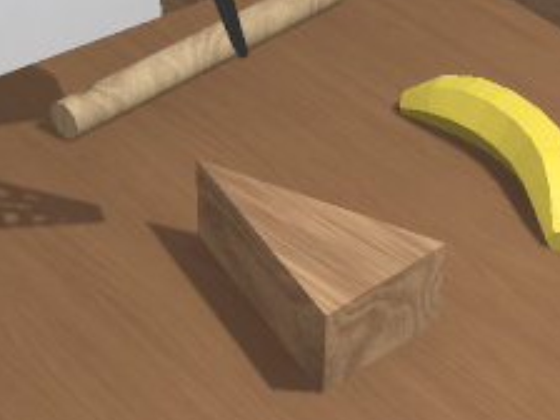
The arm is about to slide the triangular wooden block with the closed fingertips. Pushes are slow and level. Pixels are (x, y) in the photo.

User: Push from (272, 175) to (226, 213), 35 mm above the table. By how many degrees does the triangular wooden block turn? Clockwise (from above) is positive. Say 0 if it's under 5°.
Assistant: -23
